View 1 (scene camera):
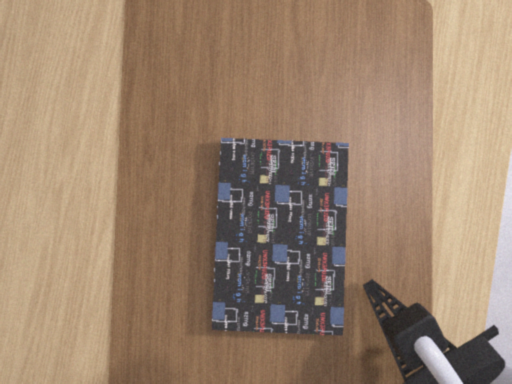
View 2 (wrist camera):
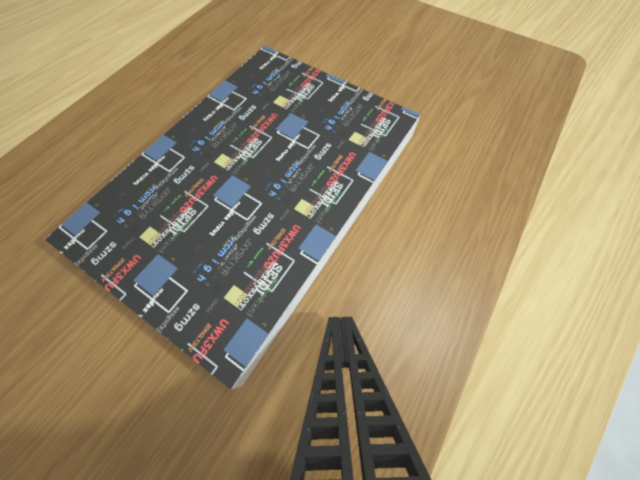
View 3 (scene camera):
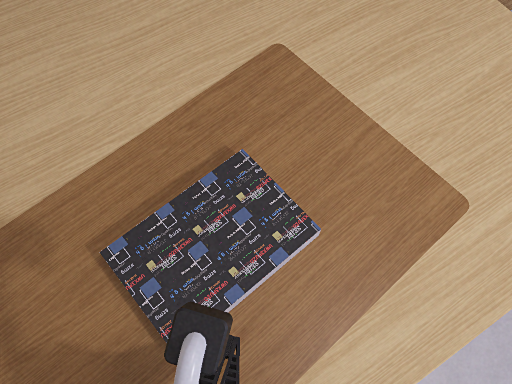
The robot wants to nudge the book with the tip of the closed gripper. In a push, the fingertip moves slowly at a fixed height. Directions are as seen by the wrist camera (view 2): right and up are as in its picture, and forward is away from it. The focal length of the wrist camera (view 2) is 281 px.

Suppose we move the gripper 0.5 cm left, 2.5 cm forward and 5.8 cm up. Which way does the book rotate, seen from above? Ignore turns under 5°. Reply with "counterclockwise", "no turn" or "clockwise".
counterclockwise

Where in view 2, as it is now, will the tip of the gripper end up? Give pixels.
[327, 207]

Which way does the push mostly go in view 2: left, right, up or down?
up

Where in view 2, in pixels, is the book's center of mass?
[255, 180]
